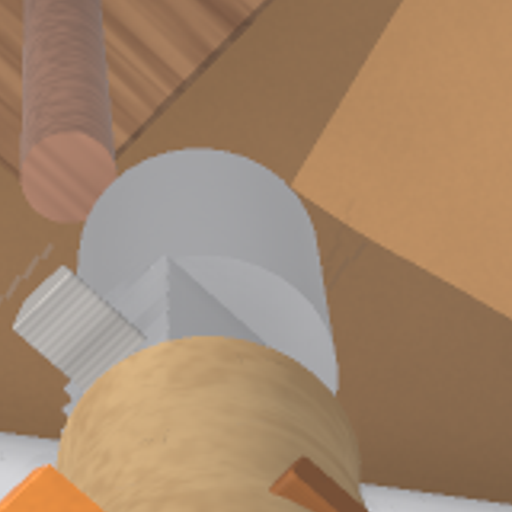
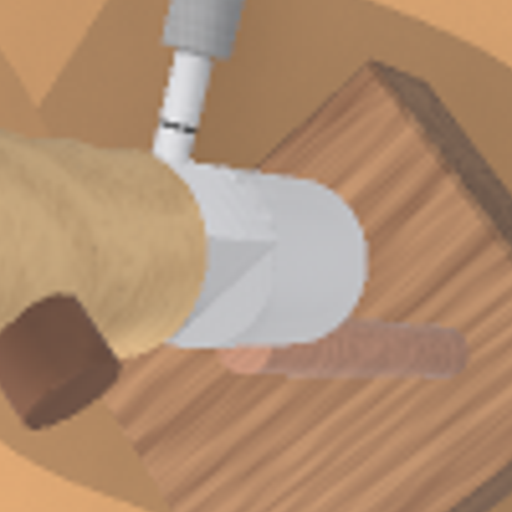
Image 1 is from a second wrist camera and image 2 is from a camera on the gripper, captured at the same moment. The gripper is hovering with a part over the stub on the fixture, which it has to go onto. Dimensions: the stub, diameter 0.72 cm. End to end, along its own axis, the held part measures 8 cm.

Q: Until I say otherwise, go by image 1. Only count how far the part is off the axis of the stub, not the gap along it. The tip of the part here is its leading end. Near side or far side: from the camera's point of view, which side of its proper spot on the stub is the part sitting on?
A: Far side

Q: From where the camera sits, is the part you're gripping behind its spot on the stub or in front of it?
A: Behind

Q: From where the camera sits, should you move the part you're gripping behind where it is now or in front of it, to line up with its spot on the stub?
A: In front

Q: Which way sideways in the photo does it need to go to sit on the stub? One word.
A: left

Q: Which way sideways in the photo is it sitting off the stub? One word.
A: right

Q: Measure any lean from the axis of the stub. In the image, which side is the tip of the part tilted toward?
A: Right
